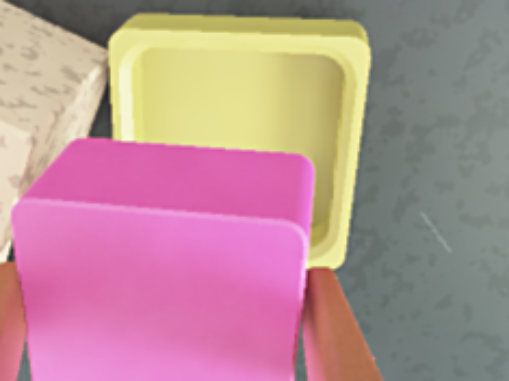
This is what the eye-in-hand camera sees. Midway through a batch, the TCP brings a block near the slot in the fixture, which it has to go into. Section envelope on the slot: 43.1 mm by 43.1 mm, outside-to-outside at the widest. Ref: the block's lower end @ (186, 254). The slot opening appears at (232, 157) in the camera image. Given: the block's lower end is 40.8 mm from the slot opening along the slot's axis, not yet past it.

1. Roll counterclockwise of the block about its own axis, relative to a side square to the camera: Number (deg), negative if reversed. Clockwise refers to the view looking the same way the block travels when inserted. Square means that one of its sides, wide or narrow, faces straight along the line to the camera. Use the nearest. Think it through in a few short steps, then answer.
Across its leading end, its midline runs from (76, 243) to (301, 265)
Square to the camera, that would run from (79, 214) to (293, 294)
So it's rolled about 17° counterclockwise
Answer: 17

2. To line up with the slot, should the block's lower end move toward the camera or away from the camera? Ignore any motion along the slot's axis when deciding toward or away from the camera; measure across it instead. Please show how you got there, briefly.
Leading end at (186, 254), slot at (232, 157)
Gap along the axis ≈ 40.8 mm
Pushed straight in, it lands at (218, 158)
Its miss has a component of 5.5 px away from the camera
Scale that way ≈ 4.46 px/mm
Offset = 5.5 / 4.46 = 1.2 mm
Answer: Toward

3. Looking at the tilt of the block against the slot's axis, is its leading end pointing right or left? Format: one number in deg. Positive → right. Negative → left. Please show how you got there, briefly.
Leading end at (186, 254)
20 mm back along its center line: (159, 325)
If it were straight, that would be at (162, 325)
The difference has a component of 2.6 px left
At about 7.24 px/mm, that's 2.6 / 7.24 = 0.4 mm
Its back end leans asin(0.4 / 20) = 1° that way, so its leading end points right
Answer: 1

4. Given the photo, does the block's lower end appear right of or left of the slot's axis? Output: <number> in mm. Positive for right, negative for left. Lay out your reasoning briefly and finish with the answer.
Leading end at (186, 254), slot at (232, 157)
Gap along the axis ≈ 40.8 mm
Pushed straight in, it lands at (218, 158)
Its miss has a component of 13.2 px left
Scale that way ≈ 4.78 px/mm
Offset = 13.2 / 4.78 = 2.8 mm
Answer: -2.8

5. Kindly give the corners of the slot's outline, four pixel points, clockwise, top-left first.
(127, 48), (349, 57), (327, 255), (135, 240)

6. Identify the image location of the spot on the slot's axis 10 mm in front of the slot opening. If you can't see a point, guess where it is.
(226, 176)

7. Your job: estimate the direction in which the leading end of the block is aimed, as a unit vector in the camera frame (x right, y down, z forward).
[0.18, -0.51, 0.84]
